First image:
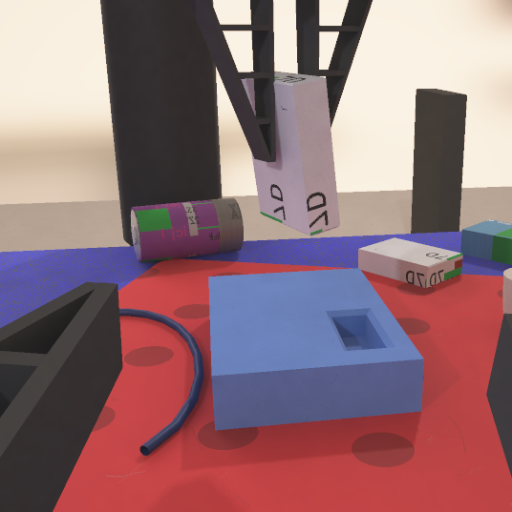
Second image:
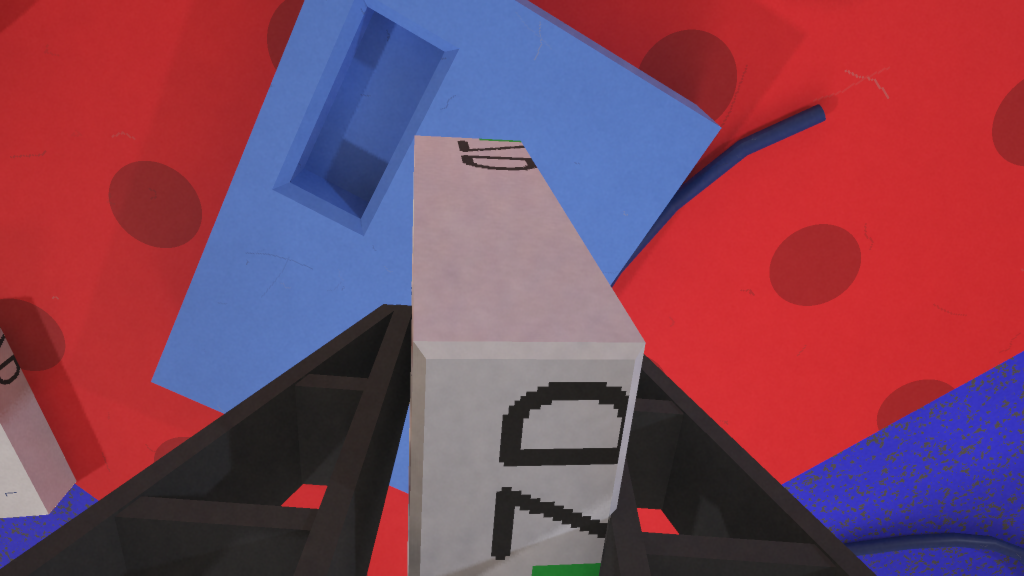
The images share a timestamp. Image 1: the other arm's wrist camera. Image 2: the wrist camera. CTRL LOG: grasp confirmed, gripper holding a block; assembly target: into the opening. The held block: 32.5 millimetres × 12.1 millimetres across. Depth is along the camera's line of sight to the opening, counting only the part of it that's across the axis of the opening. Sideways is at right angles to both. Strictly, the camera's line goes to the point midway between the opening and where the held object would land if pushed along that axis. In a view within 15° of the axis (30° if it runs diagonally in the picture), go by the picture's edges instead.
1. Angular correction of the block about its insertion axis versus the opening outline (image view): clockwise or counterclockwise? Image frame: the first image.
clockwise
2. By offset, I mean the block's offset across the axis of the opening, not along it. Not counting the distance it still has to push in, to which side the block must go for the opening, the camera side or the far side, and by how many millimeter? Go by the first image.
To the far side, 6.9 mm.
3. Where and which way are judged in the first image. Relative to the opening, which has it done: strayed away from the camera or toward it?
toward
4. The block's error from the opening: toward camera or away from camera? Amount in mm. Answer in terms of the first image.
Toward camera, 6.9 mm.
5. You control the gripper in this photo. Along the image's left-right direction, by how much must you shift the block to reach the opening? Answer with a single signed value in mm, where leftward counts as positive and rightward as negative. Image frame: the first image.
-21.3 mm
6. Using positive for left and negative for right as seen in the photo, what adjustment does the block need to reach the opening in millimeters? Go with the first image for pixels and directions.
-21.3 mm
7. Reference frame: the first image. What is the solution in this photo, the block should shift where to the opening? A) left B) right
B
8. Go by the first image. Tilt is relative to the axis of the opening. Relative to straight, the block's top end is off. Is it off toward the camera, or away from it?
toward
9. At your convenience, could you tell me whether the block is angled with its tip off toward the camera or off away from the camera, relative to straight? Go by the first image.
Away
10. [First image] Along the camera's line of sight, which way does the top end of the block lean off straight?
Toward the camera
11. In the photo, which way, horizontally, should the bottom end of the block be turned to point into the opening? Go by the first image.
Left
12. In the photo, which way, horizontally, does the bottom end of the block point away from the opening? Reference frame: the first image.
Right
